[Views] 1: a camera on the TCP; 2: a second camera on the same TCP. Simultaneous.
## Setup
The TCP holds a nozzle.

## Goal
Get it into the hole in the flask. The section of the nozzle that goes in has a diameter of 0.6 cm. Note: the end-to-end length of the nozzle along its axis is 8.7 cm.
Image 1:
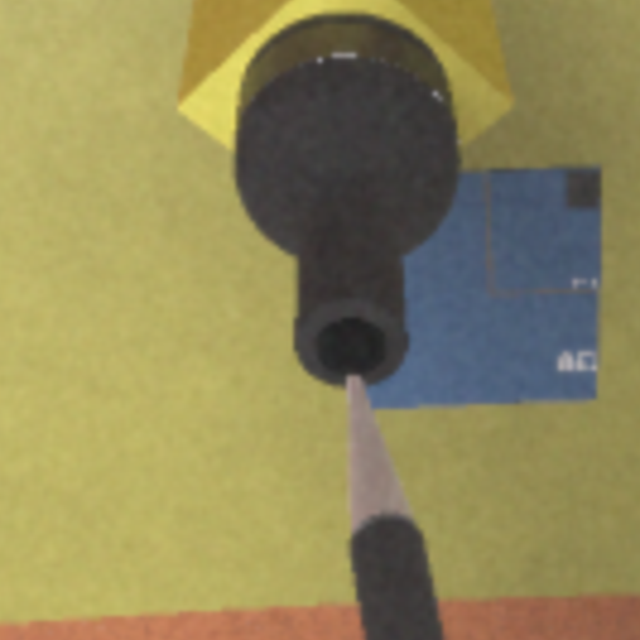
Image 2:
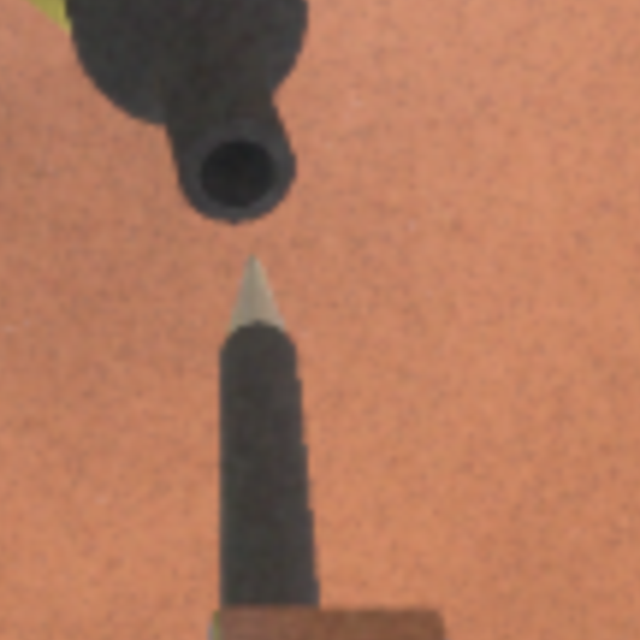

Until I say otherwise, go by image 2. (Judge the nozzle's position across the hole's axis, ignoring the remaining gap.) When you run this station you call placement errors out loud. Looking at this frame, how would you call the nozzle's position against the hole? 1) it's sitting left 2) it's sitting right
1
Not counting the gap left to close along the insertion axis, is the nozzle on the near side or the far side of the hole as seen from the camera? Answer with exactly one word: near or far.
far
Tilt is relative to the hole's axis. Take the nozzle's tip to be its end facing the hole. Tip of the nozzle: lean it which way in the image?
Left
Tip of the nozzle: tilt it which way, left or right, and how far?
5.1° to the left
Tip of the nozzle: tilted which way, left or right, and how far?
5.1° to the right
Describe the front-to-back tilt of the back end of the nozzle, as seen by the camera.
Leaning toward the camera
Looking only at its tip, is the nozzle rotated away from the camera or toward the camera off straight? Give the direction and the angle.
Away from the camera, 9.7°
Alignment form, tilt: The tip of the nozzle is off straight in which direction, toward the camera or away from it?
The tip is off straight by 9.7° away from the camera.
